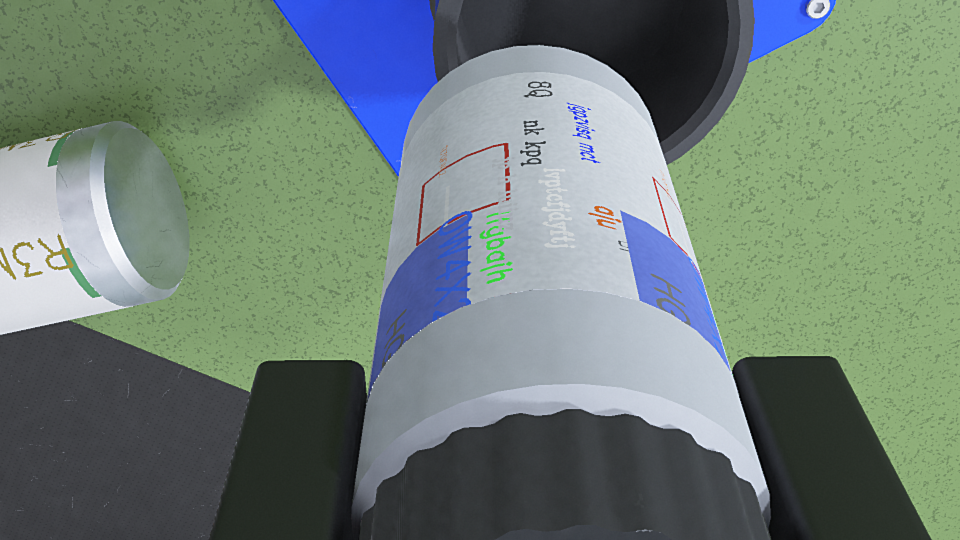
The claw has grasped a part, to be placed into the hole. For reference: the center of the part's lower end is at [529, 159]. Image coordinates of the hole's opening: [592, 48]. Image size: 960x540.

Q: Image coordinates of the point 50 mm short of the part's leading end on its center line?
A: [545, 366]

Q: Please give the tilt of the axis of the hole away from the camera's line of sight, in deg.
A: 22 degrees

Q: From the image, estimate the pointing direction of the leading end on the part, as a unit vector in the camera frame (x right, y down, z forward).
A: [0.00, -0.59, 0.80]

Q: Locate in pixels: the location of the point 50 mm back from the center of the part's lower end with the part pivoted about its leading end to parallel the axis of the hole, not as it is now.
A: [554, 353]

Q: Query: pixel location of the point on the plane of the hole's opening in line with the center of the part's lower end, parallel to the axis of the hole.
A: [523, 114]

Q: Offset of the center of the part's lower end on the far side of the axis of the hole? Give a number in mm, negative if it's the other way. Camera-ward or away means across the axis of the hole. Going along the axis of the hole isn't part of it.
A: 9.3

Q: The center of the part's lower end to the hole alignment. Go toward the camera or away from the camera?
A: toward

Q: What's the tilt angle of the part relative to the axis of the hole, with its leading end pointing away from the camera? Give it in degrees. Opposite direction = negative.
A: -2

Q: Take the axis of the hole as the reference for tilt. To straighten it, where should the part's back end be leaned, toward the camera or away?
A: It should be leaned toward the camera.
